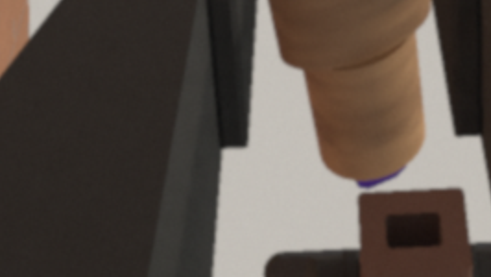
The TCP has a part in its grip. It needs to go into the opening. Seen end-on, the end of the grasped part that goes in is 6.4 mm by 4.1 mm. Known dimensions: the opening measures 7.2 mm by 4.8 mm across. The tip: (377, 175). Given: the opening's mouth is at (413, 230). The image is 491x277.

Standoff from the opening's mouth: 13.7 mm
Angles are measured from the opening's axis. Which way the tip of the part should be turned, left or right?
It should be turned to the left.
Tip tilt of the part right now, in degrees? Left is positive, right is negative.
-4°
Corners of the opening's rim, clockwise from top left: (384, 214), (440, 211), (443, 246), (386, 249)
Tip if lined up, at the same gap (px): (414, 174)
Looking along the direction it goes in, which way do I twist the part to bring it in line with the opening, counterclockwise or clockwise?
Twist it 21° clockwise.
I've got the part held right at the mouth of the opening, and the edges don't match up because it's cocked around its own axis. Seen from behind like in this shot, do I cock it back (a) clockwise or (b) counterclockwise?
a
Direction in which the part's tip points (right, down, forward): [0.10, 0.69, 0.72]
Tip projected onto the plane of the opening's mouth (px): (379, 231)
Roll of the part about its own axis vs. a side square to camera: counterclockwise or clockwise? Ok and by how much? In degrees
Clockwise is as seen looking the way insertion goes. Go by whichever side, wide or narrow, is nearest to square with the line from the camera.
Counterclockwise, 16°
